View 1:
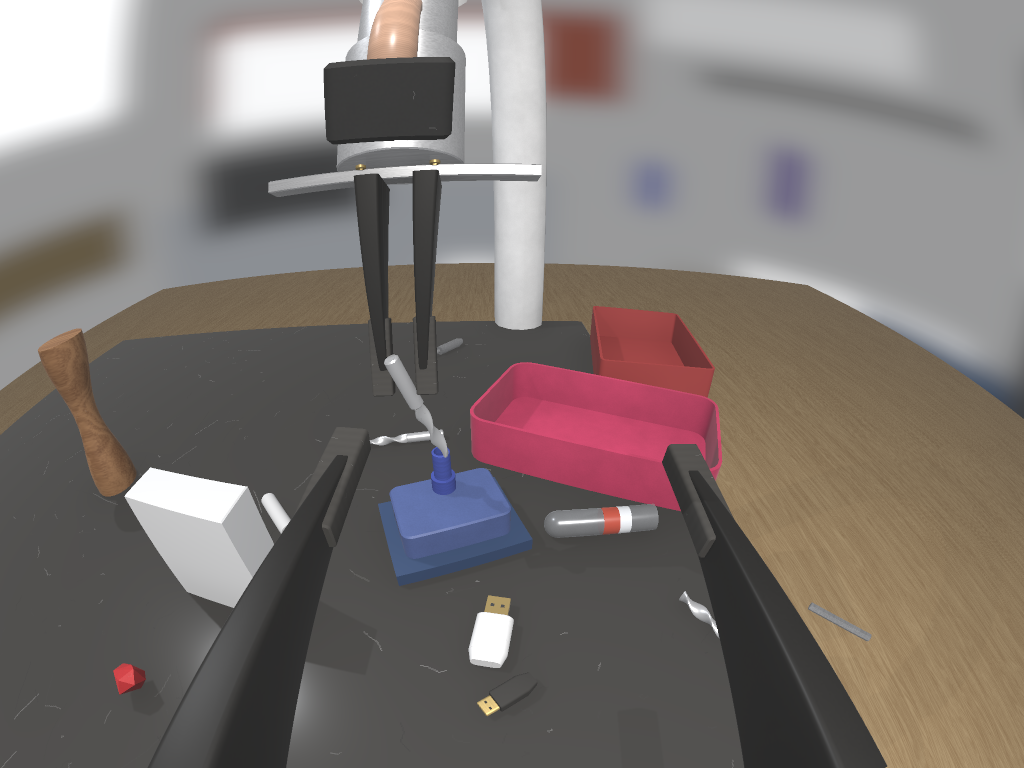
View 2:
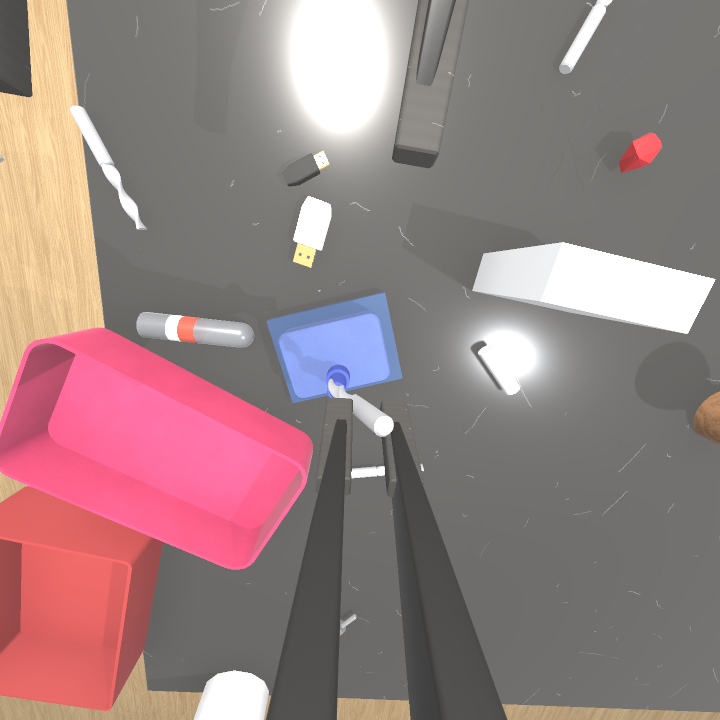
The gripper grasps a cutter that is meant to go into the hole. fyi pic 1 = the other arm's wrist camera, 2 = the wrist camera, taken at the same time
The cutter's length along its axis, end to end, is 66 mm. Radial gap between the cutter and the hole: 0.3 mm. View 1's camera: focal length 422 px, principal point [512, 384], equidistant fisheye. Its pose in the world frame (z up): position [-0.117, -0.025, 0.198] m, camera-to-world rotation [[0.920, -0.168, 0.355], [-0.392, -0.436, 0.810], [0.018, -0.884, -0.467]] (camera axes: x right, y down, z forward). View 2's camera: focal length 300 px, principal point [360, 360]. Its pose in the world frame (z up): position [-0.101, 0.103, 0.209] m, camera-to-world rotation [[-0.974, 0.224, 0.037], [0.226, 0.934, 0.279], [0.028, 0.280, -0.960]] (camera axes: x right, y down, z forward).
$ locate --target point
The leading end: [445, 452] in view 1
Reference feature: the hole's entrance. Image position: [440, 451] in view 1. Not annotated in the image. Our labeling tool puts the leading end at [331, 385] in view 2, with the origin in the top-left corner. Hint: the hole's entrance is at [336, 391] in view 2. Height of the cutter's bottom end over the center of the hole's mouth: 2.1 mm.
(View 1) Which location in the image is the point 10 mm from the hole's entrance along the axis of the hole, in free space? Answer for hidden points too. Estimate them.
[439, 436]

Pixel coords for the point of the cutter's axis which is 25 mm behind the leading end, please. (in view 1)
[426, 421]

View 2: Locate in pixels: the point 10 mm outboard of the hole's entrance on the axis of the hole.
[335, 399]

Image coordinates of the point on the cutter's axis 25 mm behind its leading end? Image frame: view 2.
[345, 396]

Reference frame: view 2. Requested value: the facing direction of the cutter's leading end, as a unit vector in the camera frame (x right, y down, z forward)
[-0.36, -0.13, 0.92]

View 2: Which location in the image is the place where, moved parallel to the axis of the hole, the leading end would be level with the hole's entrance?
[331, 383]

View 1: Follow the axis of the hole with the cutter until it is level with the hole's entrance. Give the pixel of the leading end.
[445, 455]

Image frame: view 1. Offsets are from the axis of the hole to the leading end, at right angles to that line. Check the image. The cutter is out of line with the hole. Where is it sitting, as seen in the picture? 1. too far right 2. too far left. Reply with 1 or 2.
1

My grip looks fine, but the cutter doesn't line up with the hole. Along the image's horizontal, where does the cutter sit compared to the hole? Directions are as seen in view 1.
To the right of it.

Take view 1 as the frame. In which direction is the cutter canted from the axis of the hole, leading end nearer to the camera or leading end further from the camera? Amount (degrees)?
8 deg further

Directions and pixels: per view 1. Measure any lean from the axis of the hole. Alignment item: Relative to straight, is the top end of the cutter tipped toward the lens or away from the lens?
The top end is tipped 8° toward the lens.

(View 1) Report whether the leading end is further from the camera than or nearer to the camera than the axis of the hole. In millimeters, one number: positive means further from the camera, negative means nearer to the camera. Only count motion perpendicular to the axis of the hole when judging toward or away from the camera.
-5

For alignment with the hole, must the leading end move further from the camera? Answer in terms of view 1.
Yes

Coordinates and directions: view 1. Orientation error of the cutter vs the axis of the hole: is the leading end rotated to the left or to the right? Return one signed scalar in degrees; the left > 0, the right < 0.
-20

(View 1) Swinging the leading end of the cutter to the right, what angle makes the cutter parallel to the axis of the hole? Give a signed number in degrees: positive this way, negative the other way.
-20

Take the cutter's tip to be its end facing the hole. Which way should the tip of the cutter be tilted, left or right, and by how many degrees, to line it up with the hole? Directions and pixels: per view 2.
Right, 18 degrees

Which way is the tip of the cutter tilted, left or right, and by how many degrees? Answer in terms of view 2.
Left, 18 degrees
